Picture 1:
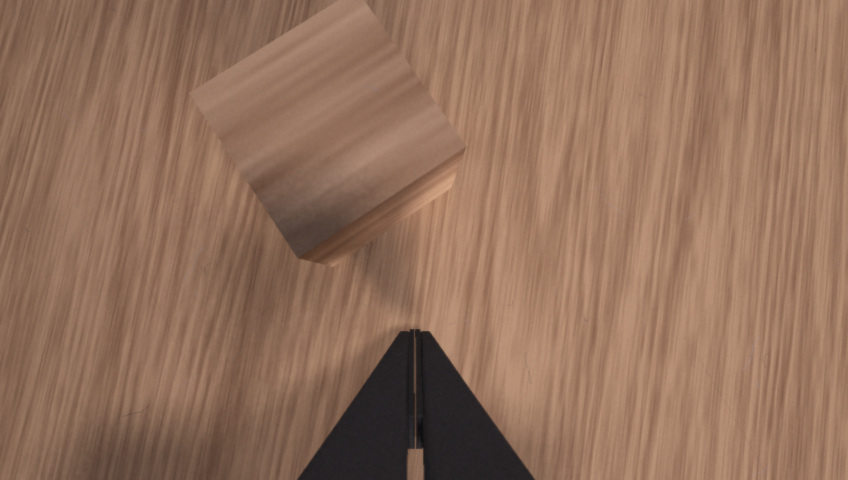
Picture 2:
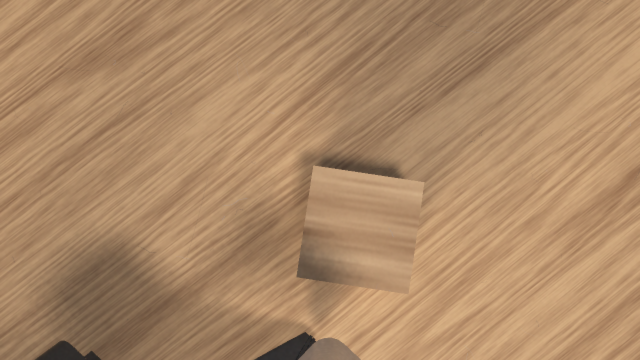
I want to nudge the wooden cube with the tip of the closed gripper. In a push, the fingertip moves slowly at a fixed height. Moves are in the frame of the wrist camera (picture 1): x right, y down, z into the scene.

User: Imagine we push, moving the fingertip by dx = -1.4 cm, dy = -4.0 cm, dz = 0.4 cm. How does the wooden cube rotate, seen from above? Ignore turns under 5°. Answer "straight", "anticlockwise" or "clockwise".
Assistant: straight
